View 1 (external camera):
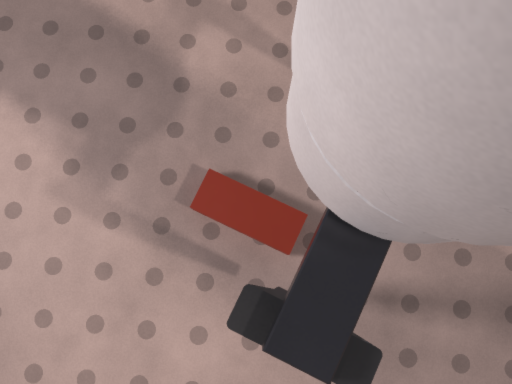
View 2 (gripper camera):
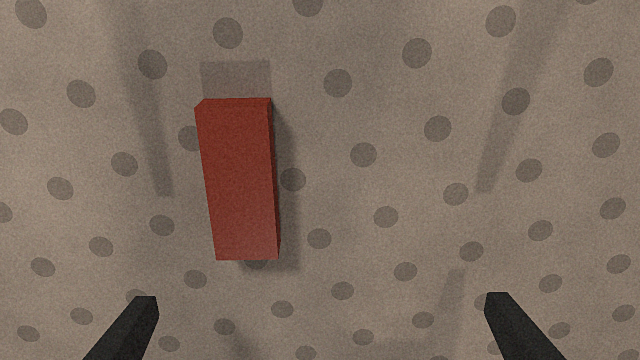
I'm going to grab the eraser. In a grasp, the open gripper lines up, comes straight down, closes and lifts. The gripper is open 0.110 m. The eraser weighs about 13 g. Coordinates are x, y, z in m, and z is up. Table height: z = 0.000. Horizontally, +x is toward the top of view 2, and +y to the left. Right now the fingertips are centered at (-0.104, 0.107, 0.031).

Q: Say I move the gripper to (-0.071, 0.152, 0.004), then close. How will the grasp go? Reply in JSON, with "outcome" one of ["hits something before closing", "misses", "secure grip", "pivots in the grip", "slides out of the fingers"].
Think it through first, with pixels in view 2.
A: Open fingertips: (43, 183) and (348, 179)
Their height above the table: 0.004 m
Way in: clear.
The fingers overlap it by 0.008 m from their tips.
Width at the pads: 0.022 m
Once gripped, the pads press on it head-on.
Weight: about 13 g
Center of mass: (242, 182), 0.001 m horizontally from the middle of where it's gripped
The pads can hold that.
Answer: {"outcome": "secure grip"}
